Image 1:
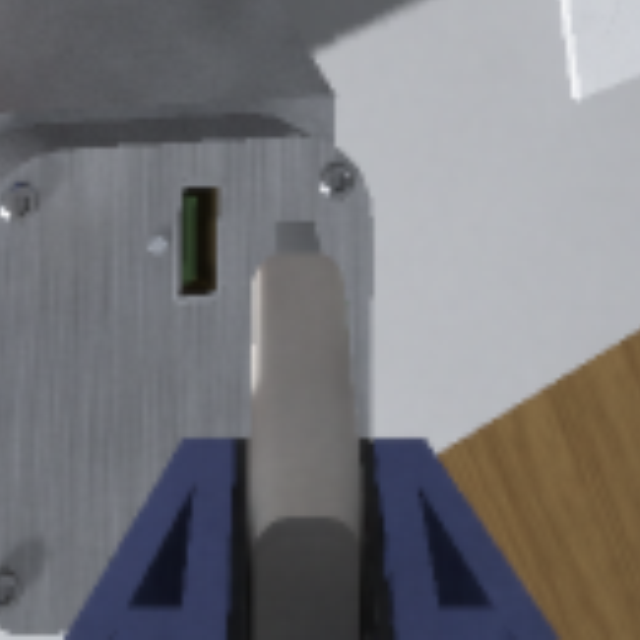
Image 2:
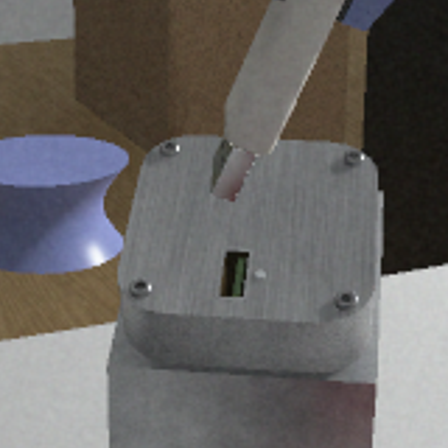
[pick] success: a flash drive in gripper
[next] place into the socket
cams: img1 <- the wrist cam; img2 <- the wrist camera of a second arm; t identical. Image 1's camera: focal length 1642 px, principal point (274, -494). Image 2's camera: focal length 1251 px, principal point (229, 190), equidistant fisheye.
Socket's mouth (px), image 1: (198, 240)
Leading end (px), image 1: (297, 276)
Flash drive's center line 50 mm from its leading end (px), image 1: (306, 589)
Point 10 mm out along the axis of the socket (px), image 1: (227, 262)
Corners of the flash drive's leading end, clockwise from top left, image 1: (276, 220), (318, 220), (318, 333), (276, 333)
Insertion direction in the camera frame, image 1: [-0.38, 0.15, 0.91]
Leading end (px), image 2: (223, 180)
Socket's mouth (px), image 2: (234, 273)
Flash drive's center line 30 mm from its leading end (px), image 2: (286, 44)
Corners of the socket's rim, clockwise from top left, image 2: (225, 250), (249, 252), (243, 297), (218, 296)
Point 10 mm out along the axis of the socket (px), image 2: (232, 238)
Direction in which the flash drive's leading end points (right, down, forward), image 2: [-0.36, 0.76, 0.54]
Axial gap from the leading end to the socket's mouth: 28 mm
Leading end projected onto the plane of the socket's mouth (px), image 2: (228, 285)
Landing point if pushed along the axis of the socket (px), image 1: (206, 213)
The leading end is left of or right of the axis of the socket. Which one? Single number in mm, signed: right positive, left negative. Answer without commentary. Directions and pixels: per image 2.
-1
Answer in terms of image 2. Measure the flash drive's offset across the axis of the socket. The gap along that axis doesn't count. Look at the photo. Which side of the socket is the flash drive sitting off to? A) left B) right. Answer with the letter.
A
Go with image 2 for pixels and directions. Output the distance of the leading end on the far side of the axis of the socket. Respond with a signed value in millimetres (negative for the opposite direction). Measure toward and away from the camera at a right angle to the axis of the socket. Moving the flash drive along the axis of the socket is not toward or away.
-3
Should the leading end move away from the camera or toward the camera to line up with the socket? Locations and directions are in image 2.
Away
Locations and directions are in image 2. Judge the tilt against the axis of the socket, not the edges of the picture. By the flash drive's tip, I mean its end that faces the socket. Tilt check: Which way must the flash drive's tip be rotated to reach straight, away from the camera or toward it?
The tip must be rotated 8° away from the camera.
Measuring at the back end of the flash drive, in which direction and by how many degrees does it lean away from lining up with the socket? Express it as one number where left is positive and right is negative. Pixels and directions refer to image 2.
-23°
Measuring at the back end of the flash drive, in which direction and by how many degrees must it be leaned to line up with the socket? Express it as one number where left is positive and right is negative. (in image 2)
+23°
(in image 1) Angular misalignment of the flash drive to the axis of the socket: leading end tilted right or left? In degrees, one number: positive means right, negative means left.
+22
